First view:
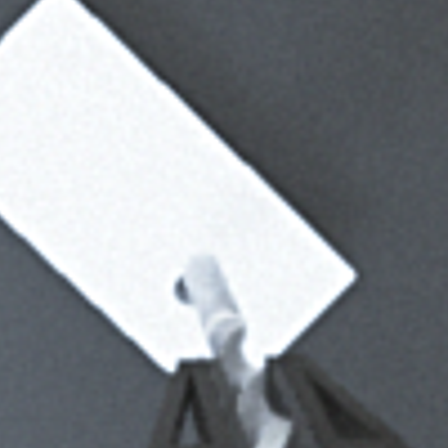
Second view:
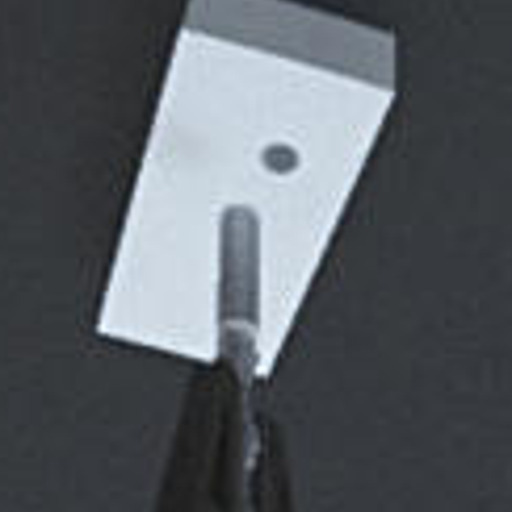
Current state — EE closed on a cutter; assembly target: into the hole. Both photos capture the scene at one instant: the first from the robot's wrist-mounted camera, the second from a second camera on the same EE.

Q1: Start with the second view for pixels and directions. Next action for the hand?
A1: Tilt the cutter's tail end 6° to the left and 4° further from the camera, pivoting on its leading end. Shift the cutter 5 mm to the right and 3 mm nearer to the camera. Then slide it straight in.
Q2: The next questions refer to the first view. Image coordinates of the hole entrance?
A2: (191, 289)
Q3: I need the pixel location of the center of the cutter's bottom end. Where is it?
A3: (202, 269)
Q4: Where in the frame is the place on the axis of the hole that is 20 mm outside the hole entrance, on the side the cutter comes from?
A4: (205, 314)
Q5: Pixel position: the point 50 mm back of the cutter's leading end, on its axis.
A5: (247, 387)
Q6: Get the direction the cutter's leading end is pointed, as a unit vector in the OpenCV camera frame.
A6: [0.00, -0.17, 0.99]
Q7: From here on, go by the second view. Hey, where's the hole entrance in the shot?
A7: (279, 159)
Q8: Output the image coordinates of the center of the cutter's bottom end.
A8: (239, 217)
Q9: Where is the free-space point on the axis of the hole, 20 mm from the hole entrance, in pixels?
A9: (268, 232)
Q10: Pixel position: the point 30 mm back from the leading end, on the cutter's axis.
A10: (237, 336)
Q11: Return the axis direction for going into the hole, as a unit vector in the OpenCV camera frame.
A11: [0.13, -0.80, 0.59]
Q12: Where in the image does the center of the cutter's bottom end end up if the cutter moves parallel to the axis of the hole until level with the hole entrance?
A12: (248, 169)
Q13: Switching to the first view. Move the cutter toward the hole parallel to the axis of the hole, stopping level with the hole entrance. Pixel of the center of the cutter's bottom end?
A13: (193, 255)
